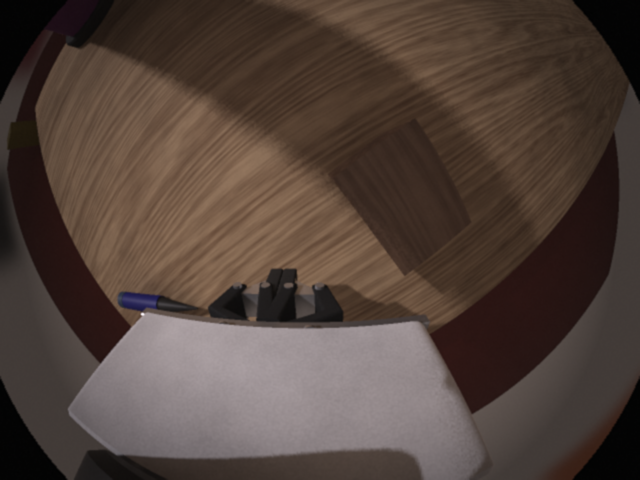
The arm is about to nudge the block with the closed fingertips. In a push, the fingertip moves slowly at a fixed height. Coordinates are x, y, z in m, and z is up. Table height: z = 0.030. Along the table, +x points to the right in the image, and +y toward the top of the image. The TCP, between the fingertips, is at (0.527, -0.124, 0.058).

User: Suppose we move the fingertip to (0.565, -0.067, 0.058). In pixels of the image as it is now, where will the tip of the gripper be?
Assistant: (353, 184)

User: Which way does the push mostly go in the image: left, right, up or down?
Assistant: up

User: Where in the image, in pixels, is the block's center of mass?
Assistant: (395, 194)

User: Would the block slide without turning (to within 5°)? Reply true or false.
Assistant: false
